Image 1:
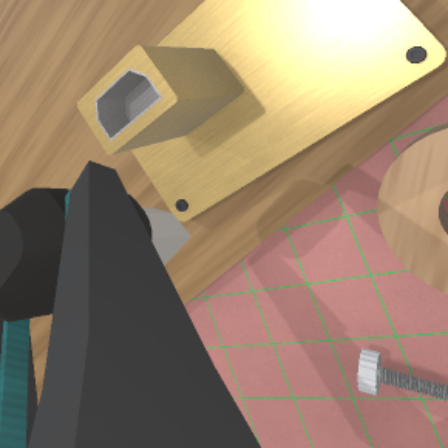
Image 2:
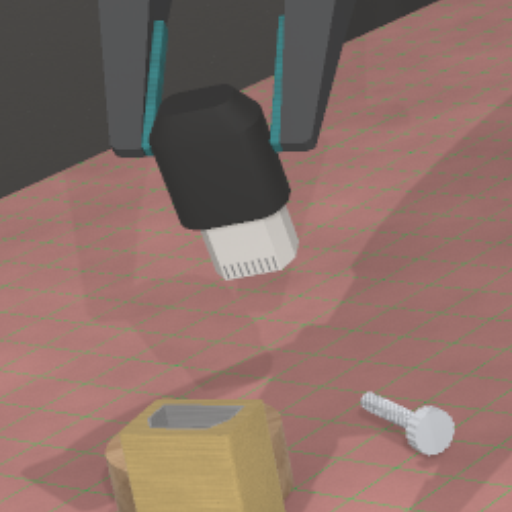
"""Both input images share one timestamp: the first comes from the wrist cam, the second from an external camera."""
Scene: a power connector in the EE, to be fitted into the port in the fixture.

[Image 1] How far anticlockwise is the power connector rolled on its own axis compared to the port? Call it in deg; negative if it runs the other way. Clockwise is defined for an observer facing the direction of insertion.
15
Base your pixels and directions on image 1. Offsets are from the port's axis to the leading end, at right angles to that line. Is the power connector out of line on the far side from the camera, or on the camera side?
On the camera side, 8 mm.
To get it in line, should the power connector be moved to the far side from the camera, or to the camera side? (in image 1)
To the far side from the camera, 8 mm.
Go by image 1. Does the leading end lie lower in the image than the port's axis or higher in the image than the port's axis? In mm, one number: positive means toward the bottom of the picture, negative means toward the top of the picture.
35
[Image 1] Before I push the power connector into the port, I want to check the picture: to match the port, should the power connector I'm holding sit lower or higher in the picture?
higher
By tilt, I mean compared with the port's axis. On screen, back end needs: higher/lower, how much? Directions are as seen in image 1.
Lower, 14°
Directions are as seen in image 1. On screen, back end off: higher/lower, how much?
Higher, 14°
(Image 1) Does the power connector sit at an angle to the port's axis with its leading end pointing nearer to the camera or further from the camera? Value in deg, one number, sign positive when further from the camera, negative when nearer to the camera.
-3
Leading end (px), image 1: [150, 246]
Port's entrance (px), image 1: [123, 102]
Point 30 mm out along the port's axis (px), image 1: [52, 110]
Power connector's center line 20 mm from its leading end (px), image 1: [88, 250]
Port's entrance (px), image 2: [191, 416]
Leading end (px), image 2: [256, 262]
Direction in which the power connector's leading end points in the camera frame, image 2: [0.22, 0.80, 0.56]
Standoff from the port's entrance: 21 mm
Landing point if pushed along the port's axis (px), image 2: [274, 351]
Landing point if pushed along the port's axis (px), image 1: [192, 222]
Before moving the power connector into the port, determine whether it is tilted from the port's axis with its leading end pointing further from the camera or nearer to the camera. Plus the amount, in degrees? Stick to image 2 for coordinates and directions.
12° further
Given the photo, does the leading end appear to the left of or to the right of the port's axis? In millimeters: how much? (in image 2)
20 mm right
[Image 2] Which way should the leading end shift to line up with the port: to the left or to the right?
Left
